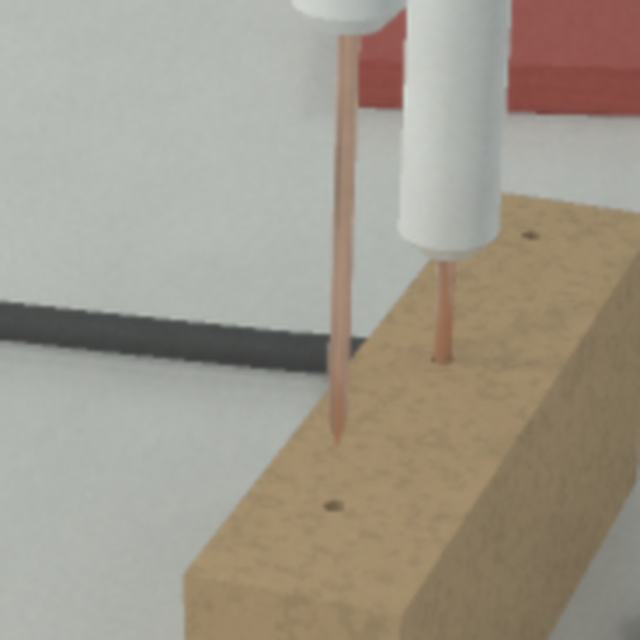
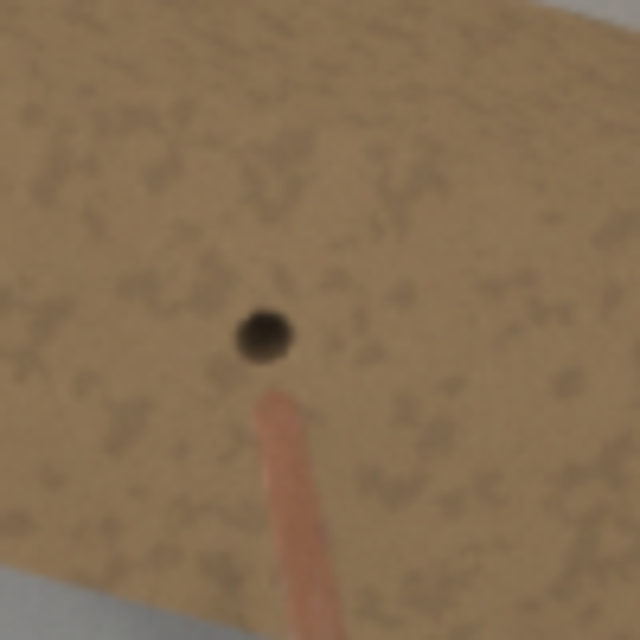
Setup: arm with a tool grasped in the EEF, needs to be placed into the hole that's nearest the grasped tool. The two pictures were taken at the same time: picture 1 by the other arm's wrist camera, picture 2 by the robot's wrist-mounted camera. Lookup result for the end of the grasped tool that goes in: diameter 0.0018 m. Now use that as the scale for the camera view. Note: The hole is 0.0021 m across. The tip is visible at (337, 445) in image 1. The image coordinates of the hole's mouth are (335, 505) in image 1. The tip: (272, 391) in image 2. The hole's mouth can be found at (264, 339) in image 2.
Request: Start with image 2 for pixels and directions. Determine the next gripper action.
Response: It's lined up and straight, so guide it straight in.
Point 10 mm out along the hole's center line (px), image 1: (338, 407)
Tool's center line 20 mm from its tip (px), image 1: (342, 239)
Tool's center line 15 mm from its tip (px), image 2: (298, 532)
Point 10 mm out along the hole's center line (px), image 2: (280, 425)
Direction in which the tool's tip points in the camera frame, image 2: [0.01, -0.40, 0.92]
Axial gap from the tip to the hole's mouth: 6.2 mm
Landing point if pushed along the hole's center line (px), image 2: (262, 338)
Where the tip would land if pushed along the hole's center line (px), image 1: (335, 506)

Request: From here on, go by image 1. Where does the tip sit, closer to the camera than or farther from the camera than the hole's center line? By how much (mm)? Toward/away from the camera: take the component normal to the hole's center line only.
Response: 0.1 mm closer
